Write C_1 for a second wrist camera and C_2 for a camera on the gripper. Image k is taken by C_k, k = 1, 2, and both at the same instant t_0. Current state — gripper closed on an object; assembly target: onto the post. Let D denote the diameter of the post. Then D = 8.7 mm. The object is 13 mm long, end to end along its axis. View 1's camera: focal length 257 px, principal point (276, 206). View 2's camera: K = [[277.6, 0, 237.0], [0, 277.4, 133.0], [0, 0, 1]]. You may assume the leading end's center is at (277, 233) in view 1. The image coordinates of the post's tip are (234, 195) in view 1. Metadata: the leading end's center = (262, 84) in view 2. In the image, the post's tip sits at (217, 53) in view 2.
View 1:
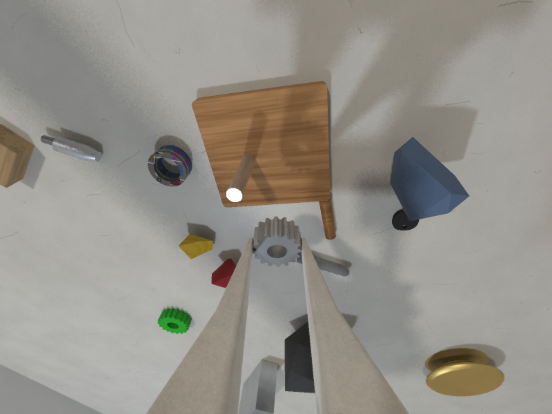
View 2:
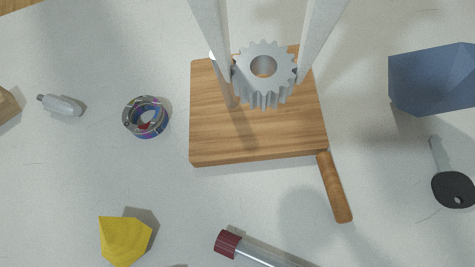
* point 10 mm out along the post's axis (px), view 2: (213, 38)
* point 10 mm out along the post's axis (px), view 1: (229, 206)
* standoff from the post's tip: 3 mm
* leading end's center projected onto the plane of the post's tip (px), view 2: (263, 89)

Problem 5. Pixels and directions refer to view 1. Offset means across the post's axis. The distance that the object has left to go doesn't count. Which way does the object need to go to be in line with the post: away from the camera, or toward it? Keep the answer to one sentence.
It needs to go toward the camera.

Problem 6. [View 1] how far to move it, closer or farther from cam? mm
closer, 16 mm

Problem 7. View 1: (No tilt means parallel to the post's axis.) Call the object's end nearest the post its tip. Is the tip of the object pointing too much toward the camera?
Yes
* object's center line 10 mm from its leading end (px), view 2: (263, 71)
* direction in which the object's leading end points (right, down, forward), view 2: [0.06, 0.37, 0.93]
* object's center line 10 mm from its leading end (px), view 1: (277, 246)
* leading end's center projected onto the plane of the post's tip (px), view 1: (277, 229)

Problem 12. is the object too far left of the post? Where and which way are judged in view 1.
no

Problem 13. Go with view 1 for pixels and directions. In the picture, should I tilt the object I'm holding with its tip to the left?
No

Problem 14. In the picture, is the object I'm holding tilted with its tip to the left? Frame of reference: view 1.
Yes
